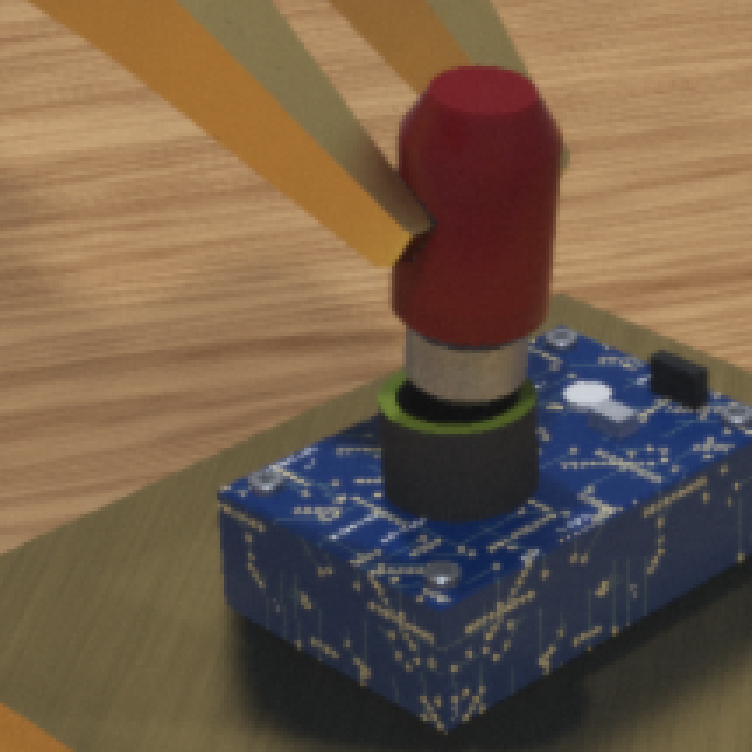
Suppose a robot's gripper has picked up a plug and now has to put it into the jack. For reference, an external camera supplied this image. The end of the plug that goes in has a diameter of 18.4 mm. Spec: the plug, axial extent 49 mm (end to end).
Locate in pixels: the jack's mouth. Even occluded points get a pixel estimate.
(457, 395)

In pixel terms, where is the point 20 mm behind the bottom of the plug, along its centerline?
(471, 267)

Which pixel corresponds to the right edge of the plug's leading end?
(507, 384)

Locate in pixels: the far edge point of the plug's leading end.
(463, 360)

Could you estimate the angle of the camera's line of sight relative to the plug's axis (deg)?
57.5

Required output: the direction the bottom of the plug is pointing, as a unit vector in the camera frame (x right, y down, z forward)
[-0.06, 0.88, 0.47]

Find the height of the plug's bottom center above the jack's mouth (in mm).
2.7

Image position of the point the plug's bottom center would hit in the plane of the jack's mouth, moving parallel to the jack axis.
(464, 399)

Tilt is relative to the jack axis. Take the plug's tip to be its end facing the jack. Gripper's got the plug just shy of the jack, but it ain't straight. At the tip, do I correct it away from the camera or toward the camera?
Toward
